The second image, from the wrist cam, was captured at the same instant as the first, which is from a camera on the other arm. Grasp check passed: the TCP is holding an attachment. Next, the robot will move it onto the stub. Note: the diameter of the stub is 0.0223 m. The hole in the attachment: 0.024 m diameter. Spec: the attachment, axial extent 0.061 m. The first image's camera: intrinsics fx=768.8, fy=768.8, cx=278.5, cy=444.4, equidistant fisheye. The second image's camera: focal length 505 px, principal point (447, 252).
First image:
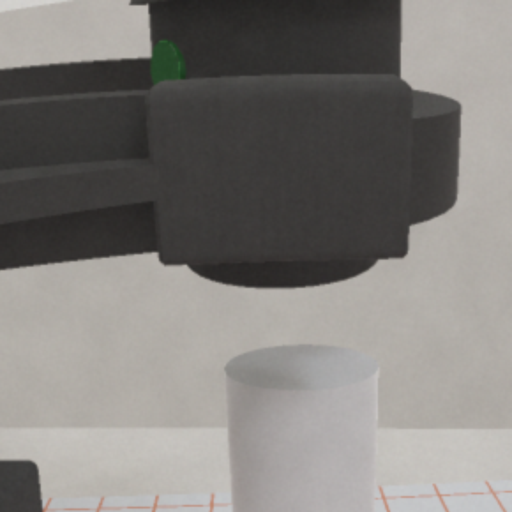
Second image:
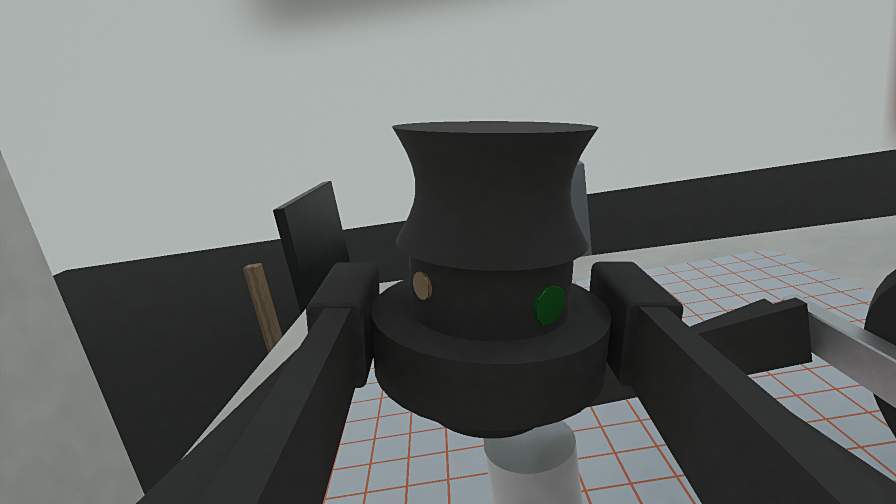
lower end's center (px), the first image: (282, 255)
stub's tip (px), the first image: (301, 365)
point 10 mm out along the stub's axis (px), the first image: (300, 297)
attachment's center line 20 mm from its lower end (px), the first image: (278, 123)
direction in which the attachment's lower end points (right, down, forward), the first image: [0.03, 0.84, 0.54]
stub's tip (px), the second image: (528, 440)
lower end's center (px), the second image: (486, 399)
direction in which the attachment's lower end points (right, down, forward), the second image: [0.00, 0.96, 0.30]
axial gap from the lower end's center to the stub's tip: 15 mm
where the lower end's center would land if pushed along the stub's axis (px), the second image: (495, 451)
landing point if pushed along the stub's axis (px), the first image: (284, 349)

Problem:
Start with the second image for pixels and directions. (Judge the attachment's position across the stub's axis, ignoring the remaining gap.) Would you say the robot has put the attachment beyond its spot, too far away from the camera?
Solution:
No

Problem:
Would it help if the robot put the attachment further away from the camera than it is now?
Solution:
Yes

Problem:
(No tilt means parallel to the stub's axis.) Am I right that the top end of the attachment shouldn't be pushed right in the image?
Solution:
Yes

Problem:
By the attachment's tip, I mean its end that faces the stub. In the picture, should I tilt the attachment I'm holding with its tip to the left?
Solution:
No
